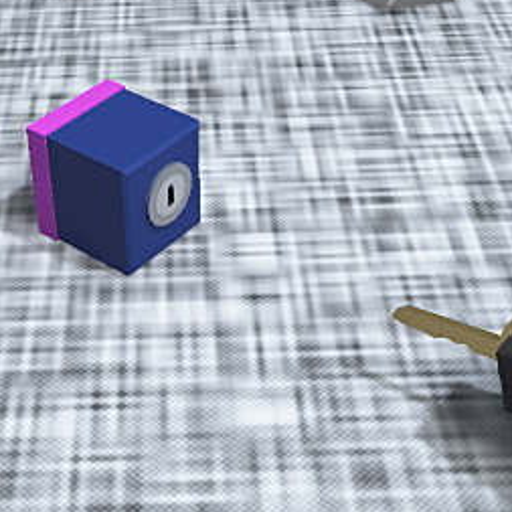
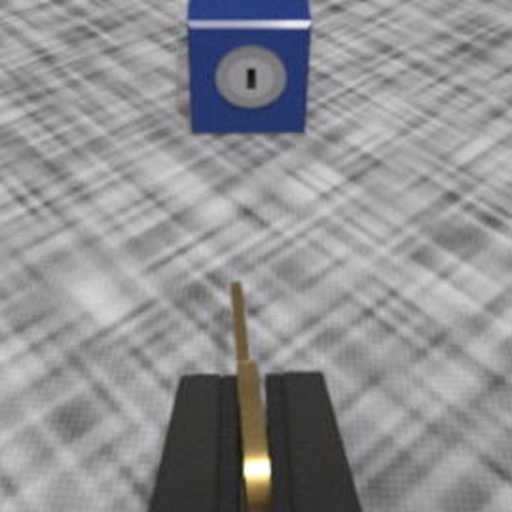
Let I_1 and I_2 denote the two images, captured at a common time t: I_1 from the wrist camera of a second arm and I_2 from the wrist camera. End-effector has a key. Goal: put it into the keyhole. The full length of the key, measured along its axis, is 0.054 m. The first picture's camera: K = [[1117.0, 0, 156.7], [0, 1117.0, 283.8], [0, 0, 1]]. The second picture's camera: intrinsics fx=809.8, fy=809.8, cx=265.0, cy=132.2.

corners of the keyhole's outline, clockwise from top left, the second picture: (246, 67), (255, 67), (255, 89), (246, 89)

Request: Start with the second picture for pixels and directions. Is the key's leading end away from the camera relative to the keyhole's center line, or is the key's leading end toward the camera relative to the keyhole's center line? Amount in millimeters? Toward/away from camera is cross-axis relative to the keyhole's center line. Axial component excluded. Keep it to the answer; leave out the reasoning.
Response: toward, 0.3 mm
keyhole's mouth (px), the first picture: (170, 195)
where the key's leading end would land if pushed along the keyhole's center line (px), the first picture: (160, 201)
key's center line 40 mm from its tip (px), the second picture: (253, 467)
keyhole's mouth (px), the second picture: (251, 78)
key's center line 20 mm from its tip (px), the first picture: (474, 340)

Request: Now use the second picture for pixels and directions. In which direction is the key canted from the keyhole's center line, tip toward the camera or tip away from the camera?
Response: away
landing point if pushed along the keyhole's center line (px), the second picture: (234, 77)
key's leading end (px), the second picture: (235, 284)
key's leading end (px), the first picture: (395, 313)

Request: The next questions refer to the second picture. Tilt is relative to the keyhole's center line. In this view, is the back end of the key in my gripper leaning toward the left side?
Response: No
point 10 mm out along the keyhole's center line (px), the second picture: (251, 99)

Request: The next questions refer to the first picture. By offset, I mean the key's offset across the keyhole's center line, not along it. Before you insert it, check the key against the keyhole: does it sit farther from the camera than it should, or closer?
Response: Closer

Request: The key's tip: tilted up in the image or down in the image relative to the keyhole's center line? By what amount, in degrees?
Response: down, 6 degrees

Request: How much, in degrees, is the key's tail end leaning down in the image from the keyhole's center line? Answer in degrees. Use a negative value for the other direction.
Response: -6
